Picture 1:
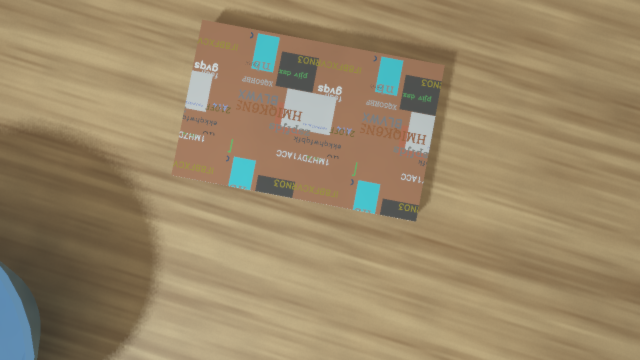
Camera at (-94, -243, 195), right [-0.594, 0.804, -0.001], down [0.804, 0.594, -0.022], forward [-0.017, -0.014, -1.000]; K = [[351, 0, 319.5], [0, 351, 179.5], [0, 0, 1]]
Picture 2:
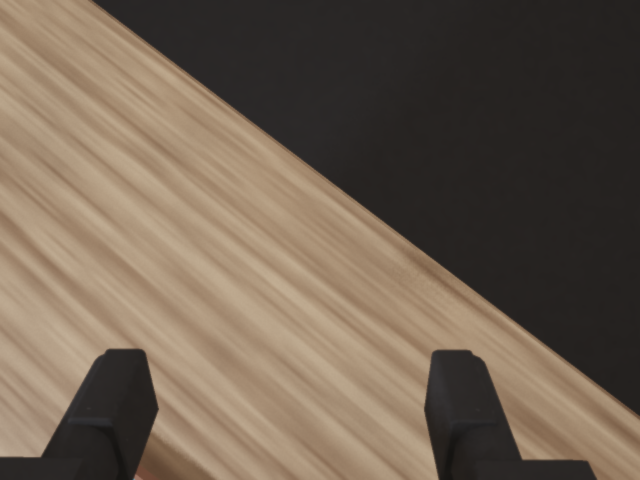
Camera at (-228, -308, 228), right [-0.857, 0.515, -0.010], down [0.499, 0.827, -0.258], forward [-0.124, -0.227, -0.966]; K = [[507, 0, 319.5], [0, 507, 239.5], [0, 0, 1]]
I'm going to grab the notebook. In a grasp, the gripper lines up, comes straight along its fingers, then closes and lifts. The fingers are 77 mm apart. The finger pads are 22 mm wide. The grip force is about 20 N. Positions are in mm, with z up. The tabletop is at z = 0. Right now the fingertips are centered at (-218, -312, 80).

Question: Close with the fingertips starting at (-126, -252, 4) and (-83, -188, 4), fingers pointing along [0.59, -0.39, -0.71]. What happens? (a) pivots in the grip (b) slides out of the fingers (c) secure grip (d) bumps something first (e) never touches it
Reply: d
